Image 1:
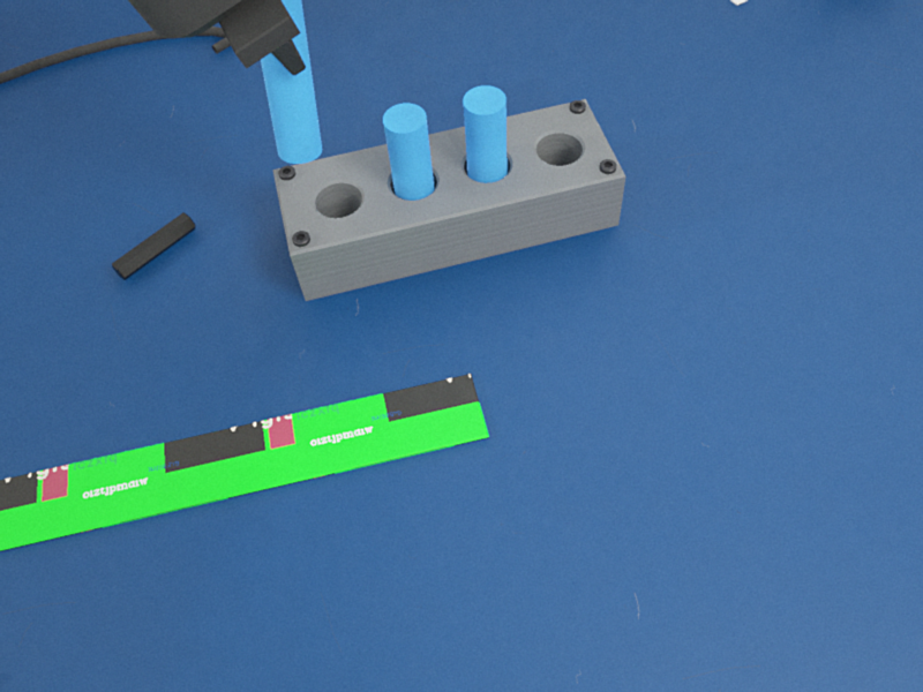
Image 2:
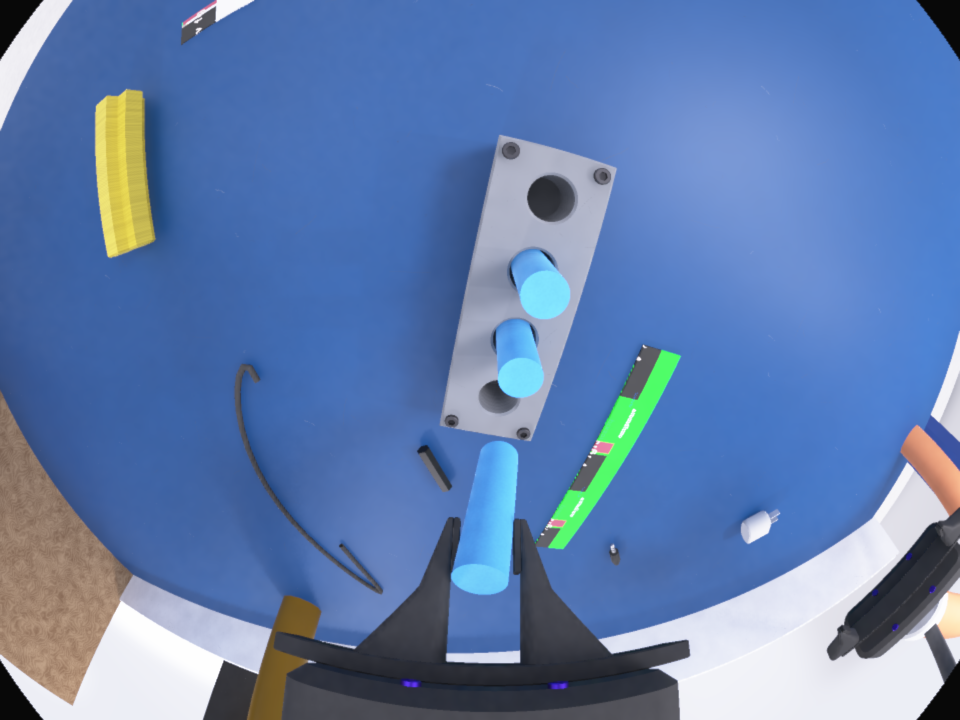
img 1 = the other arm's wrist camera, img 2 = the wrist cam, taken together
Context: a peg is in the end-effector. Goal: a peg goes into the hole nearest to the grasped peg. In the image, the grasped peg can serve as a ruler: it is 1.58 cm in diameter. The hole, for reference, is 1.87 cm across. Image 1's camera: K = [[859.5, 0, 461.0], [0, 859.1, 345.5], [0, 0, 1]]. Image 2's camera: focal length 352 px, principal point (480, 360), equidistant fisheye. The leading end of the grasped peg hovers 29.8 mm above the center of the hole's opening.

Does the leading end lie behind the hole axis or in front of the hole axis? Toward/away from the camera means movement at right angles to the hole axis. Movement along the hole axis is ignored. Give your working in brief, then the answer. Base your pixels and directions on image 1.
Image 1: leading end at (300, 150), hole at (338, 198)
Image 2: leading end at (498, 456), hole at (498, 398)
Let g be the gap along the axis, d the offset away from image 1's camera, and s the offset to the right in image 1
s ≈ -9.2 mm
In image 1 it looks 19.6 mm out along the axis: 0.7 g + 0.72 d + 0.01 s = 19.6
In image 2 it looks -0.8 mm across the axis (right is positive): -0.97 d + 0.25 s = -0.8
Solving: g = 29.7 mm, d = -1.5 mm
=> In front
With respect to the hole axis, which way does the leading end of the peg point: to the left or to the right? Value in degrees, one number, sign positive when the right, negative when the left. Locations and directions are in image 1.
-5
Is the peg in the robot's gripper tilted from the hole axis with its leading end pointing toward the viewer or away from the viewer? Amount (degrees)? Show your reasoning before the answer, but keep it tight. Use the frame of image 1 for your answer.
If it were straight, the peg would be seen about 48° from end-on
It's seen about 55° from end-on
Its tail end leans 55 - 48 = 7° away from the viewer, so its leading end points toward the viewer
=> Toward, 7°
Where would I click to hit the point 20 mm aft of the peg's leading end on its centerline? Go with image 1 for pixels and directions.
(292, 101)
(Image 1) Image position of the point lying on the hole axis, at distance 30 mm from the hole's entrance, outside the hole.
(324, 141)
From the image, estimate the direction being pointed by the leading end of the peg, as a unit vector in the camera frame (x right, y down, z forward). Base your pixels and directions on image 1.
[0.00, 0.67, 0.74]
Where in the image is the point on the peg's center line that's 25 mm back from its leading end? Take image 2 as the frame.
(492, 497)
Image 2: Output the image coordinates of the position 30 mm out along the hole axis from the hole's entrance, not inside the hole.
(500, 440)
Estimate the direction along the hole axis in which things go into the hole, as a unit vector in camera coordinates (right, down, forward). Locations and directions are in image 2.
[0.02, -0.45, 0.89]
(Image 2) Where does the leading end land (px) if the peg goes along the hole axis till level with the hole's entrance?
(497, 414)
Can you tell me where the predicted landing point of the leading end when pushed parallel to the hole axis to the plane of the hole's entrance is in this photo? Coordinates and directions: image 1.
(316, 207)
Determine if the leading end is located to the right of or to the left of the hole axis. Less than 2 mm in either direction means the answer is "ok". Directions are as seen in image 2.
ok
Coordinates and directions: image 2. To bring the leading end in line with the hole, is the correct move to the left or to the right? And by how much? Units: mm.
Right, 0.7 mm
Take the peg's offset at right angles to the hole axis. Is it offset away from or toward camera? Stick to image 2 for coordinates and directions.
Away
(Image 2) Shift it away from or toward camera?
Toward
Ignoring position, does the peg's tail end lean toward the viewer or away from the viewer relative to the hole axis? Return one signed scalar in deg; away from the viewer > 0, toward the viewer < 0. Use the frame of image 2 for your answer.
-7
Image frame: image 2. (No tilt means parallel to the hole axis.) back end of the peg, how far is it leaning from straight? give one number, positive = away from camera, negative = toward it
-7°
